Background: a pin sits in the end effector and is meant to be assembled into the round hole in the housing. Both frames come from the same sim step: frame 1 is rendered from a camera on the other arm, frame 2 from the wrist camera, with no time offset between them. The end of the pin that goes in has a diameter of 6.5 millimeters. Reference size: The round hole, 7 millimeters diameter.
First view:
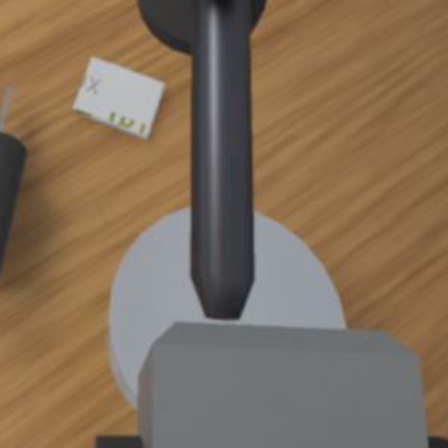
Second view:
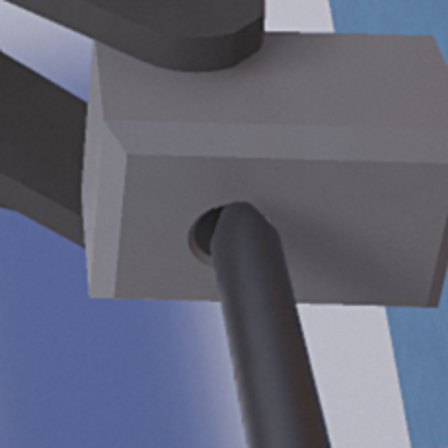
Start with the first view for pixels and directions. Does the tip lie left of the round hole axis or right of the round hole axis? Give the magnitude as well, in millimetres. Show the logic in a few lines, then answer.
Tip at (222, 318), round hole at (269, 340)
Gap along the axis ≈ 1.9 mm
Pushed straight in, it lands at (223, 338)
Its miss has a component of 46.2 px left
Scale that way ≈ 10.44 px/mm
Offset = 46.2 / 10.44 = 4.4 mm
Answer: left, 4.4 mm
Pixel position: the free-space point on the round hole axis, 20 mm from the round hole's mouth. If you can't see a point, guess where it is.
(260, 142)
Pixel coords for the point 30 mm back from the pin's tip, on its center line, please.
(220, 36)
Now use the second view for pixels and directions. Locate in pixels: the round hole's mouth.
(230, 237)
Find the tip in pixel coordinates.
(239, 215)
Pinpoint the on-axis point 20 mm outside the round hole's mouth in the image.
(265, 402)
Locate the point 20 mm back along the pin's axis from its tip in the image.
(275, 385)
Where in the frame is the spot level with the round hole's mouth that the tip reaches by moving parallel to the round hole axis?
(236, 201)
